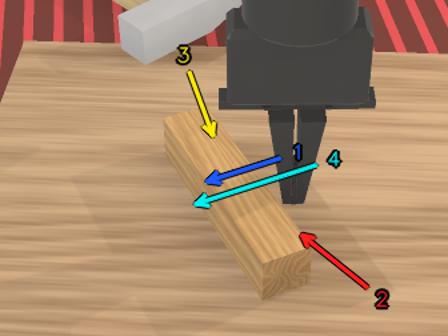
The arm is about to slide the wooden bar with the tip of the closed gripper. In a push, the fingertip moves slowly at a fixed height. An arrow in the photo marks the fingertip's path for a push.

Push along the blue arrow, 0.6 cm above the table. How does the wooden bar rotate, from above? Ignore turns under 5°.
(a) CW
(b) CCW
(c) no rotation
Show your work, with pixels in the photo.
The push goes from (279, 158) to (208, 181).
In the photo, it goes mostly left.
The center of mass is at (232, 196). Projected to the push's height, it's at (232, 207).
The push's line passes above the center of mass.
Pushing left, above the center of mass, turns it counterclockwise.
Answer: b
